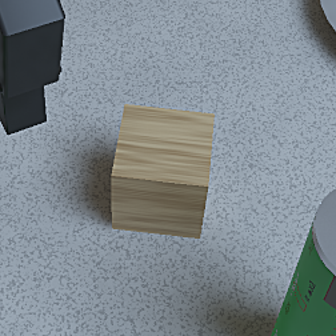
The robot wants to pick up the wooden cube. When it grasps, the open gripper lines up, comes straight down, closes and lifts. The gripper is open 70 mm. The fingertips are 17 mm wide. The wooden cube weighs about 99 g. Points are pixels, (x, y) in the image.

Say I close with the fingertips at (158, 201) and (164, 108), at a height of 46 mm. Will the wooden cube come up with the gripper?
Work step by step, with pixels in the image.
Way in: clear.
The fingers overlap it by 9 mm from their tips.
Width at the pads: 55 mm
Once gripped, the pads press on it head-on.
Weight: about 99 g
Center of mass: (162, 171), 1 mm horizontally from the middle of where it's gripped
The pads can hold that.
Answer: Yes
